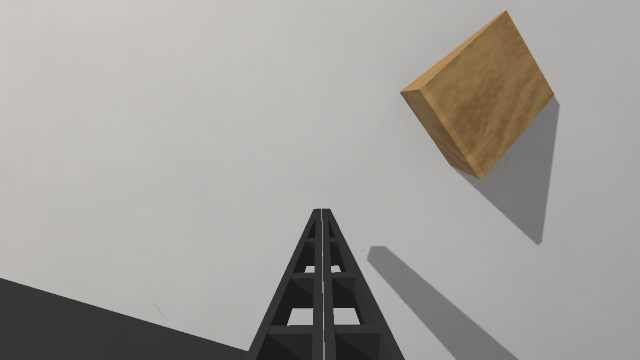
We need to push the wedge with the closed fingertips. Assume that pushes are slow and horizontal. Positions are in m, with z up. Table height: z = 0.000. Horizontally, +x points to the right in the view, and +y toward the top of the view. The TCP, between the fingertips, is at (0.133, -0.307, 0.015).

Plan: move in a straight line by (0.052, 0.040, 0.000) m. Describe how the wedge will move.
It slides along with almost no turn.

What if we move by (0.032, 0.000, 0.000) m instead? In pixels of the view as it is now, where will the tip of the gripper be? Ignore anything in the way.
(403, 218)

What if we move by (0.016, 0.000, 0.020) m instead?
(369, 240)
